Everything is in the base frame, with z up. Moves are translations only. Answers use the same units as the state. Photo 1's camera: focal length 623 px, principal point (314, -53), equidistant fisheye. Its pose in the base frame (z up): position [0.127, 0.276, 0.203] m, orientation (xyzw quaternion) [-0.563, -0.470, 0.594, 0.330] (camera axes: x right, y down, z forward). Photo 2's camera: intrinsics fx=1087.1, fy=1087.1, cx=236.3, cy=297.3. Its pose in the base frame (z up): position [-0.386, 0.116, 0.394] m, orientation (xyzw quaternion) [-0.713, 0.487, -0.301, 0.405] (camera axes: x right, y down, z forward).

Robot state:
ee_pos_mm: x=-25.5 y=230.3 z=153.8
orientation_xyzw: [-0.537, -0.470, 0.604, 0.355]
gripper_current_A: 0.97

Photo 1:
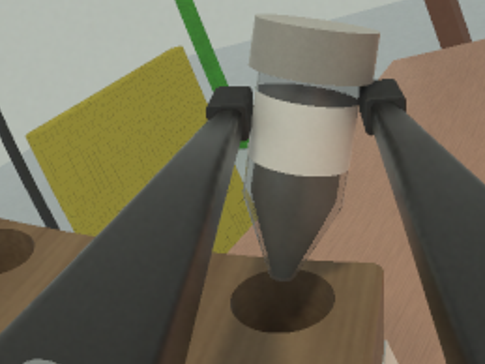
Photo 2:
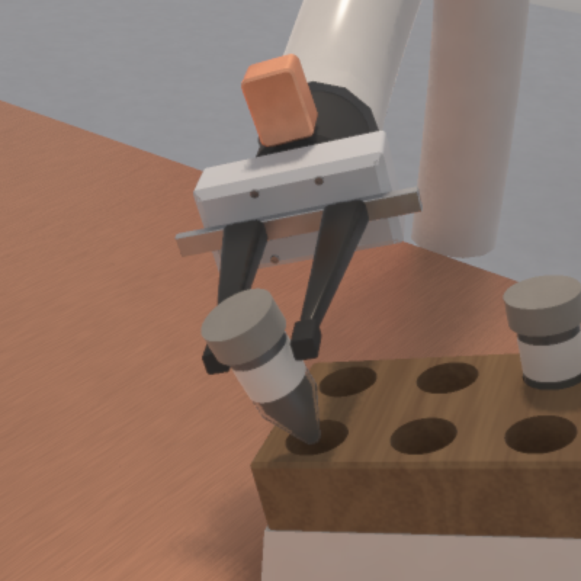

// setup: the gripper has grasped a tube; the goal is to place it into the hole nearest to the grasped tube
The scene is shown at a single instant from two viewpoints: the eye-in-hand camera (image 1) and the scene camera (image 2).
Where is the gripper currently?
x=-25.5 y=230.3 z=153.8
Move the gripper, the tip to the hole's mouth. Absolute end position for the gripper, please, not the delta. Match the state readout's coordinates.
x=-19.1 y=230.4 z=150.3
